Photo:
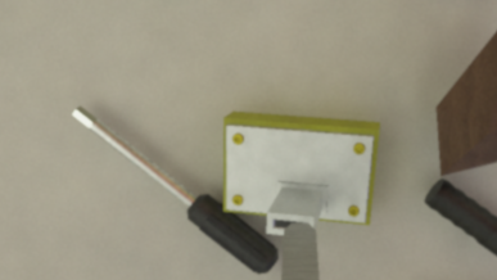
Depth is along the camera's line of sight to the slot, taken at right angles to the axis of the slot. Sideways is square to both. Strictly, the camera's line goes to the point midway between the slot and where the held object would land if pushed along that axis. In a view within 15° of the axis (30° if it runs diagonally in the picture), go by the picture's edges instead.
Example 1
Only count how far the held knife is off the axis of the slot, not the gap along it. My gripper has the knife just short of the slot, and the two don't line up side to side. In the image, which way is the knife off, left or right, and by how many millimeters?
Right, 3.3 mm

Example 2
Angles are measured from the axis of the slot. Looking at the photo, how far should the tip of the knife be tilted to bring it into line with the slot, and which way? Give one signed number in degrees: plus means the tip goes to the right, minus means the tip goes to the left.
9°

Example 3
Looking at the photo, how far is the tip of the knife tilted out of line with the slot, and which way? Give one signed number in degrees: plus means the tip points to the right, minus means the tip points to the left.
-9°

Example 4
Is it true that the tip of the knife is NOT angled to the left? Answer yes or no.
no

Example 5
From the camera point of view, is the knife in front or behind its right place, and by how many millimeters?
In front, 4.7 mm

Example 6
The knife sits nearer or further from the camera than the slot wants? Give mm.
Nearer, 4.7 mm.
